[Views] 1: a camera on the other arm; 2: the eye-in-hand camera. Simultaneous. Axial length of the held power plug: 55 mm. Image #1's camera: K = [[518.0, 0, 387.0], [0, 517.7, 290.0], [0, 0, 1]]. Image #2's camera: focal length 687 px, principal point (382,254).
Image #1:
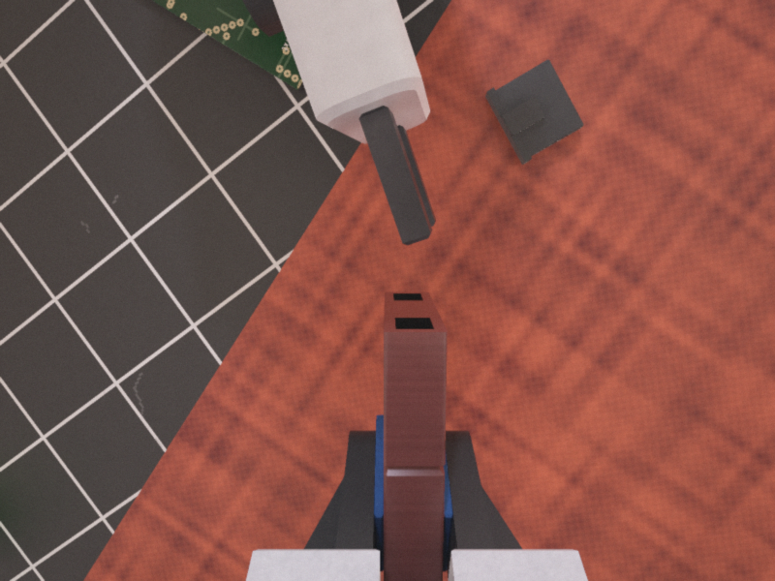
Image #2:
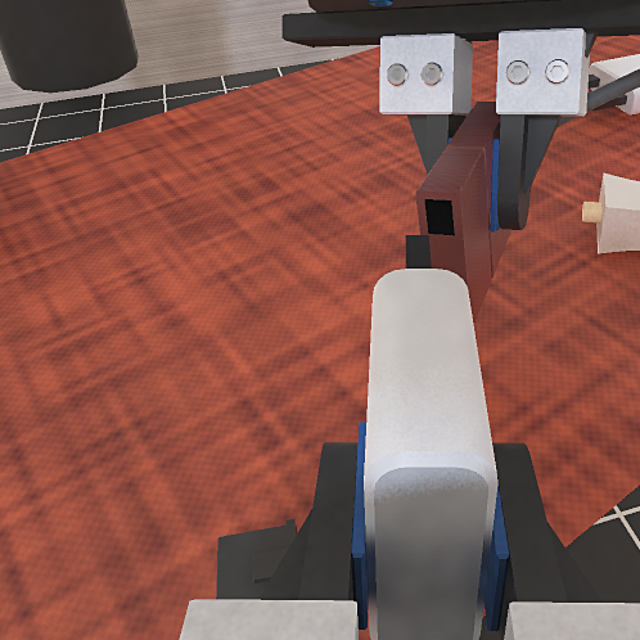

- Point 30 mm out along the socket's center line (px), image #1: (411,118)
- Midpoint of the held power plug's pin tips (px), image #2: (415,299)
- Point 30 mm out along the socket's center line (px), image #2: (394,365)
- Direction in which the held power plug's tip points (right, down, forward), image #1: [0.33, 0.93, 0.15]
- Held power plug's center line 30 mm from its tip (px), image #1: (359,45)
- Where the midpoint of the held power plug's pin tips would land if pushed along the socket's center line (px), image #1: (422,308)
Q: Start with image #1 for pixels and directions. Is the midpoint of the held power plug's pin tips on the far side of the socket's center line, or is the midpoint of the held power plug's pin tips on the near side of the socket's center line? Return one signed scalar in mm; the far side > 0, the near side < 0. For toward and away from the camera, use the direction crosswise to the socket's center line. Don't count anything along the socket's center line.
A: -0.3
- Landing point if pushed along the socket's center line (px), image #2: (435,263)
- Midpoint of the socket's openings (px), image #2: (444,266)
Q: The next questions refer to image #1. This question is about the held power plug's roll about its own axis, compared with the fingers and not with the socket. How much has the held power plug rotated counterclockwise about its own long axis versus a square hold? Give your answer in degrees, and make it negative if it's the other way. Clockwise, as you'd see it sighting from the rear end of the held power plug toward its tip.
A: 0
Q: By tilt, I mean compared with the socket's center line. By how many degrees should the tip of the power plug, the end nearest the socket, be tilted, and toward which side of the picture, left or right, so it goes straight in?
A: 19° to the left
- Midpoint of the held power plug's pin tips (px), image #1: (423,232)
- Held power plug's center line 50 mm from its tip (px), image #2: (426,537)
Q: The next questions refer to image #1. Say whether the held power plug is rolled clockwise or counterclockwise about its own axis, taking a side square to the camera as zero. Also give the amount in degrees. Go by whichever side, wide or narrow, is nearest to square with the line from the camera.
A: Clockwise, 4 deg
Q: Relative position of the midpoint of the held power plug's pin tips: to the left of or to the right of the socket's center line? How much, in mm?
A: Right, 2.0 mm
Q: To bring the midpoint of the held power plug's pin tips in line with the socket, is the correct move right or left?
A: Left
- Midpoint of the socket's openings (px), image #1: (410,308)
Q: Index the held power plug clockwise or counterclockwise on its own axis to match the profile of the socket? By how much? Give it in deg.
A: Counterclockwise, 7 deg
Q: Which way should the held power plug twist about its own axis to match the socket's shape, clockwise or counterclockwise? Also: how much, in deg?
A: Counterclockwise, 7 deg
